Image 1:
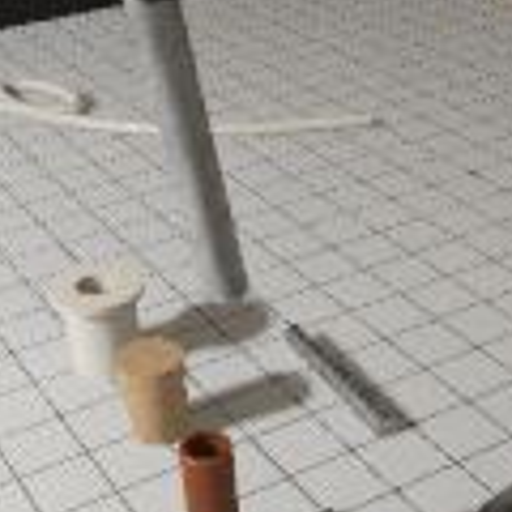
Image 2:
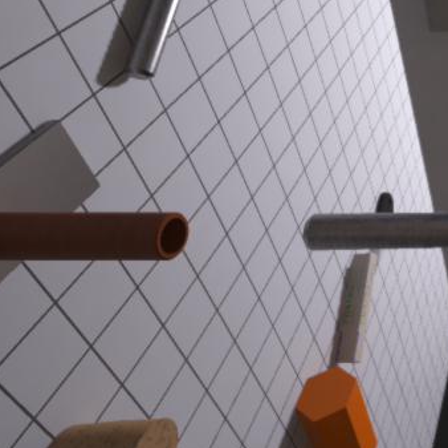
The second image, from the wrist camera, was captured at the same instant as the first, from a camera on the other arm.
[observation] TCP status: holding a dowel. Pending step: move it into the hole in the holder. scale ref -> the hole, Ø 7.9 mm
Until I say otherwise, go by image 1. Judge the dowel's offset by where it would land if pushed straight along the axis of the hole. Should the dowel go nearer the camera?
No
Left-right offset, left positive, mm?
-6.8 mm
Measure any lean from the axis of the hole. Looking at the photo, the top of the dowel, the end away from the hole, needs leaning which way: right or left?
right
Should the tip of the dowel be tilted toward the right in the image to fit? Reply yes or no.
no
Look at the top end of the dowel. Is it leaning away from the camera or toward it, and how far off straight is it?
Away from the camera, 3 degrees
